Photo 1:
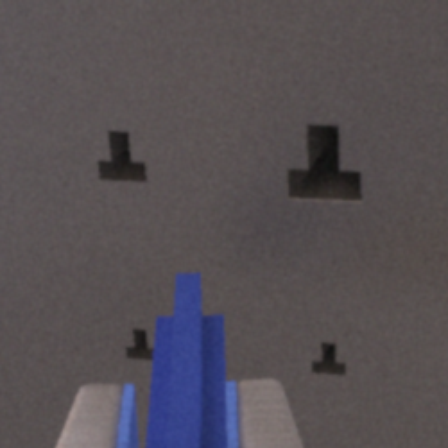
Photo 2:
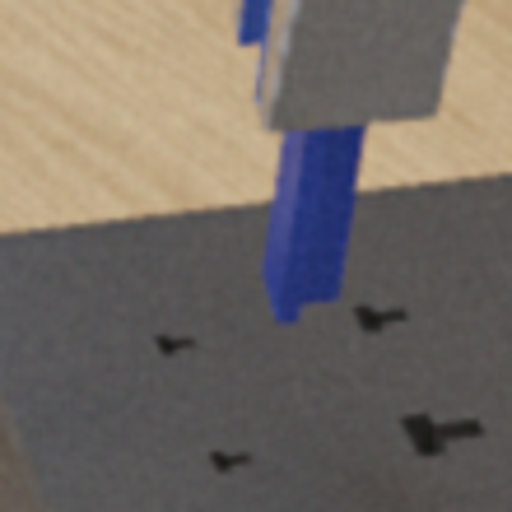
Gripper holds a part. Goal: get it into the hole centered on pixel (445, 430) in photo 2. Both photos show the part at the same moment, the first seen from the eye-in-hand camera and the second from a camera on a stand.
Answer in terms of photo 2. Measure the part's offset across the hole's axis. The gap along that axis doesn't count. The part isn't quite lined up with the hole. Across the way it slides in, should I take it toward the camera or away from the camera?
toward
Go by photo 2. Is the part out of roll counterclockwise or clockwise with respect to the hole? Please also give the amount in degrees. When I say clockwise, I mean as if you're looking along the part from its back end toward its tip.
clockwise, 2°
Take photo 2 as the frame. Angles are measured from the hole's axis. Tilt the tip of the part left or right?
Right
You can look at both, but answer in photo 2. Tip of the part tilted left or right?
Left
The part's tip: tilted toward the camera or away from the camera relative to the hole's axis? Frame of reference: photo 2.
away
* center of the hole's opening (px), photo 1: x=323, y=163
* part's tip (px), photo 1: x=189, y=303
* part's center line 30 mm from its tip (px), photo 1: x=186, y=406
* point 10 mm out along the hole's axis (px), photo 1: x=306, y=187
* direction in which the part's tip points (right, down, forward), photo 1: [-0.04, -0.49, 0.87]
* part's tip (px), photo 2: x=302, y=296
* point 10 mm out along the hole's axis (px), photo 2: x=448, y=368
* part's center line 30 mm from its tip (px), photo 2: x=325, y=146
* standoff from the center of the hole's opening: 14.0 mm
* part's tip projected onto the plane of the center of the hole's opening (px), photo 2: x=300, y=383
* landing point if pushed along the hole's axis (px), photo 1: x=219, y=265
